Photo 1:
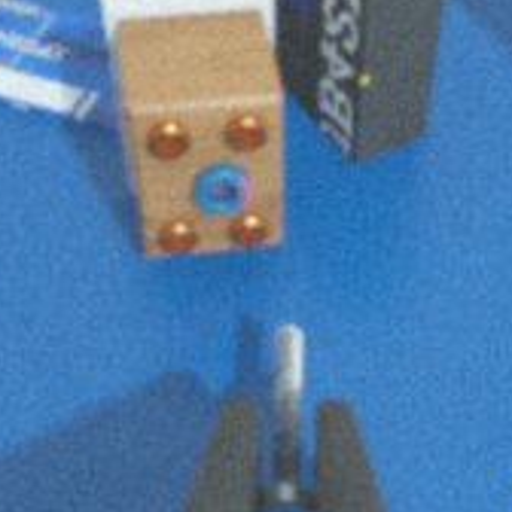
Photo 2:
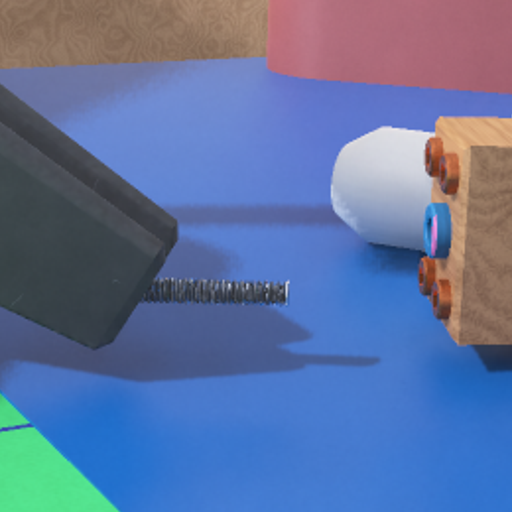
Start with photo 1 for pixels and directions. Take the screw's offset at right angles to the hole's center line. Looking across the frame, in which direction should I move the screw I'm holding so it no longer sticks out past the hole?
To the left.

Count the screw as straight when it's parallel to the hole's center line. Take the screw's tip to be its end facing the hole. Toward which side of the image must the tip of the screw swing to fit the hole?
Left

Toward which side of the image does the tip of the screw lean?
Right

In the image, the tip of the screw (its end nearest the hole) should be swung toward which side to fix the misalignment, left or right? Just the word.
left

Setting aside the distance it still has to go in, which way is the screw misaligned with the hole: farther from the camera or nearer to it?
Farther
